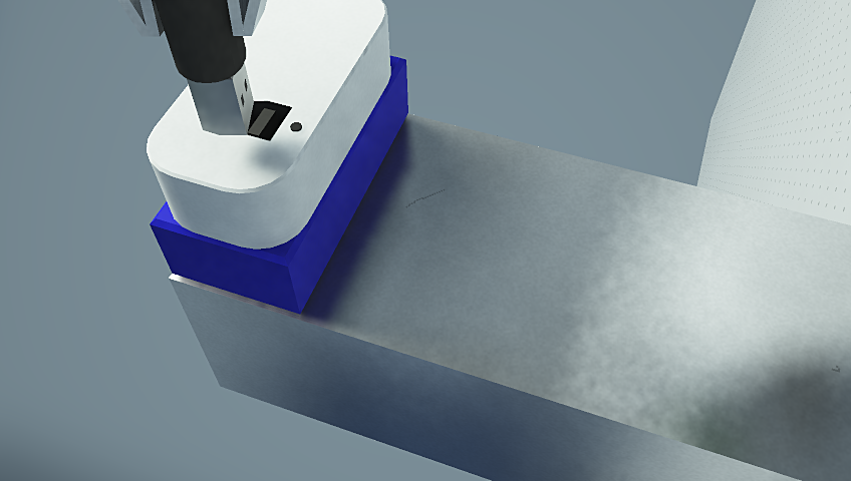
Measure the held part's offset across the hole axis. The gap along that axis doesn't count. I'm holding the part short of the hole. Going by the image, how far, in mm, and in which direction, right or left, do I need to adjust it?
5 mm, right
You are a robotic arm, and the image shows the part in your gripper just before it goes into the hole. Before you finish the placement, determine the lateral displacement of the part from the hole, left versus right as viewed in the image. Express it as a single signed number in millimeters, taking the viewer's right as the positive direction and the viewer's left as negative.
-5 mm
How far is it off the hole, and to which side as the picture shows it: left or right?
5 mm to the left
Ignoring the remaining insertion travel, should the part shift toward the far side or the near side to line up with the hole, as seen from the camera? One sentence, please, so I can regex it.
It should shift toward the far side.
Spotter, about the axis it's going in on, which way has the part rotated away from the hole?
Counterclockwise
